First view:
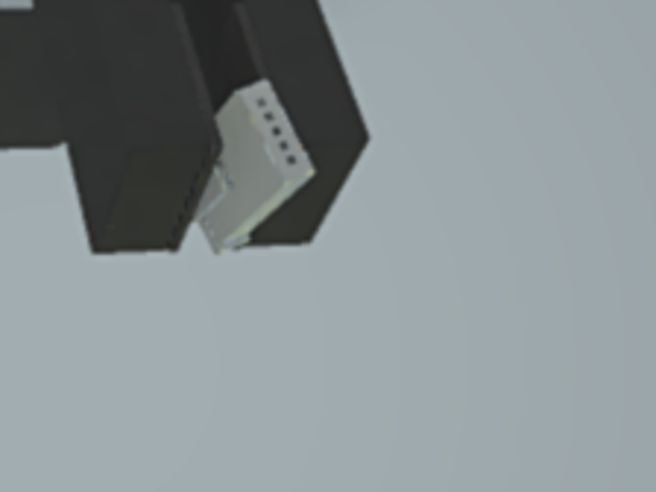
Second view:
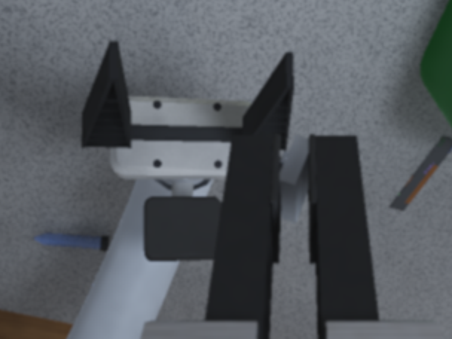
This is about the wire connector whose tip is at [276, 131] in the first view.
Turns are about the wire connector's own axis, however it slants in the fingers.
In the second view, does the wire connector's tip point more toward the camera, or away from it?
Away
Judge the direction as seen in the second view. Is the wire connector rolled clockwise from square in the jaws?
Yes
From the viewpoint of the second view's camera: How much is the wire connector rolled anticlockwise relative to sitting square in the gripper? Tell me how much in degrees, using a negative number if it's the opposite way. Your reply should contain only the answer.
-19
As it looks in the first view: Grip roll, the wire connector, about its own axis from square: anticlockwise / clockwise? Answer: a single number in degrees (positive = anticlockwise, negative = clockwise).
19
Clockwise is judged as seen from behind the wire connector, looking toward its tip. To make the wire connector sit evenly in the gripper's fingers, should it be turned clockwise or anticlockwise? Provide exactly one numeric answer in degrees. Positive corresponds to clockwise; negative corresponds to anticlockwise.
-19
